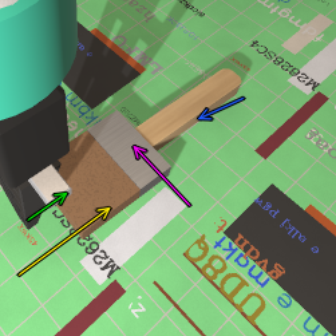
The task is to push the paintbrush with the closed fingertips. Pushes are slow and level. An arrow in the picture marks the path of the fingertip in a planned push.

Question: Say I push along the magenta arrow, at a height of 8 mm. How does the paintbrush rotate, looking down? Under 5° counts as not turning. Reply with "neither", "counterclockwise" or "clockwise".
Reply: neither
